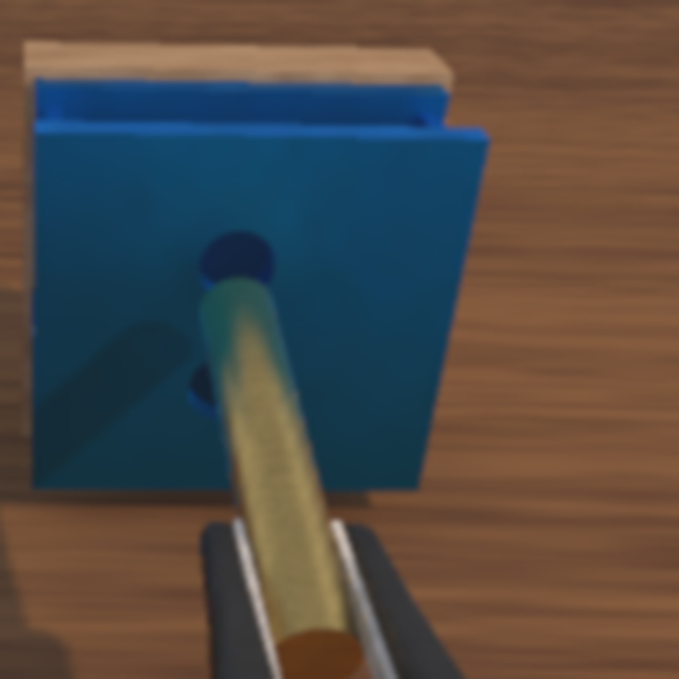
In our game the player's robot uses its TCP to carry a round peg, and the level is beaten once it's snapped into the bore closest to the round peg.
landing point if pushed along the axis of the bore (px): (230,289)
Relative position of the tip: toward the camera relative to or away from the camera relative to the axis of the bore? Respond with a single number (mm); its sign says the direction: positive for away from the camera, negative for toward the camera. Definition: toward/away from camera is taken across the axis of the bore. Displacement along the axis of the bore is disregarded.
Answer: 3.7
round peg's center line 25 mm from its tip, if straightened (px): (258,383)
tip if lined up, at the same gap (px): (243,285)
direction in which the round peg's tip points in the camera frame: [-0.03, -0.66, 0.75]
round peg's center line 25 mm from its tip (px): (257,405)
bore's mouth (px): (237,266)
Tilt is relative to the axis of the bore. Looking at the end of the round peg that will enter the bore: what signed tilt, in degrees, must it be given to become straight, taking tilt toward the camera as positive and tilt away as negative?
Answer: -9°
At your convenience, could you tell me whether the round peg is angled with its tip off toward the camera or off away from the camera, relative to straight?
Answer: Toward
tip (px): (235,308)
